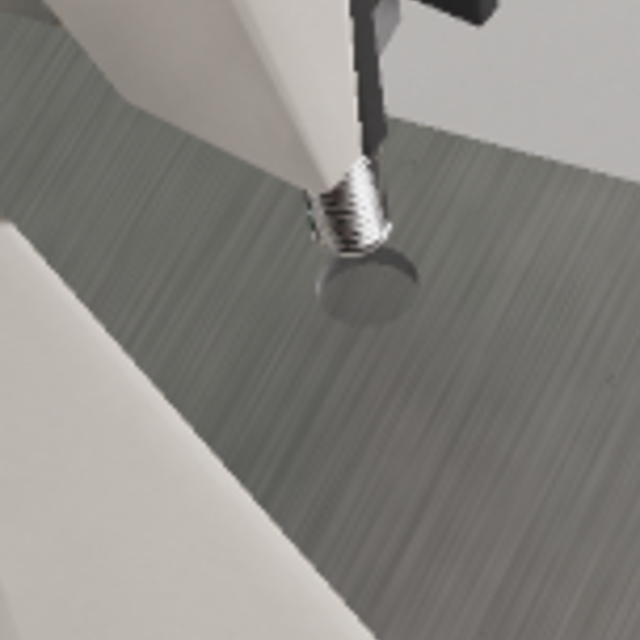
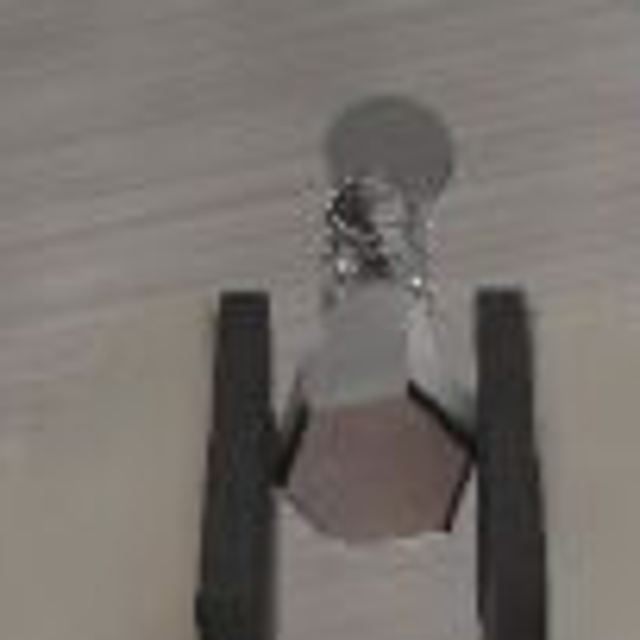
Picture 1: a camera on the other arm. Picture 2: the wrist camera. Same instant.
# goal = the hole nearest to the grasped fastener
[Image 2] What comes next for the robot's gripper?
Move the grasped fastener 1 mm right. Then guide it straight in.
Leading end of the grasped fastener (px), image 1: (350, 228)
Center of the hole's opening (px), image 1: (367, 285)
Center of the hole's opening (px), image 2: (388, 156)
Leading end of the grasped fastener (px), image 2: (377, 216)
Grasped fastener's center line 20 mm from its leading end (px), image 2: (376, 425)
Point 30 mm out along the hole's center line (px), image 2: (391, 465)
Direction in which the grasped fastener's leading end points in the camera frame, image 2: [0.00, -0.52, 0.85]
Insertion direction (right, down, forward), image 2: [-0.01, -0.52, 0.85]
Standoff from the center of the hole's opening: 7 mm
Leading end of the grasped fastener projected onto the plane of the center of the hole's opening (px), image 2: (377, 153)
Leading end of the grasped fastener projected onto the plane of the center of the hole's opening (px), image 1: (359, 290)
